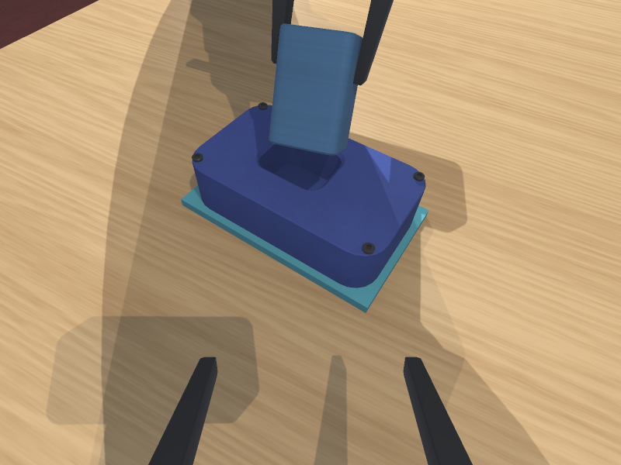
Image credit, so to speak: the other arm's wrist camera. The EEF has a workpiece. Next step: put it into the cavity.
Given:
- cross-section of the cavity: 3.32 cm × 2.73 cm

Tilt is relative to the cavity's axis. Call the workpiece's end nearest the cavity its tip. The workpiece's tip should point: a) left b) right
b
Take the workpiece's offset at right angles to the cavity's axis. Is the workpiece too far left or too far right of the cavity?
right
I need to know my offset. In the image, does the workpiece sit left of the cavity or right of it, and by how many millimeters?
Right of it, 3.2 mm
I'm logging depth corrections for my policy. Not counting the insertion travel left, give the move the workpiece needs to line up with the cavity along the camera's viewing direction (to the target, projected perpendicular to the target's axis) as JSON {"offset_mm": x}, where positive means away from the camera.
{"offset_mm": 10.3}
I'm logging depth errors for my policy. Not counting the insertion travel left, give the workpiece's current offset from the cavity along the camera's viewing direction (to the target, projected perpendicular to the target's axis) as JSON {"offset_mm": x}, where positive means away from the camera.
{"offset_mm": -10.3}
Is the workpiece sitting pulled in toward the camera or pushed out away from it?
Pulled in toward the camera, 10.3 mm.
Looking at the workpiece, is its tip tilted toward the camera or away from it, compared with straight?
toward
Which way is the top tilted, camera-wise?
Away from the camera.
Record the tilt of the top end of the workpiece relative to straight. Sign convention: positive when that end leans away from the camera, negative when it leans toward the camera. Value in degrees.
30°
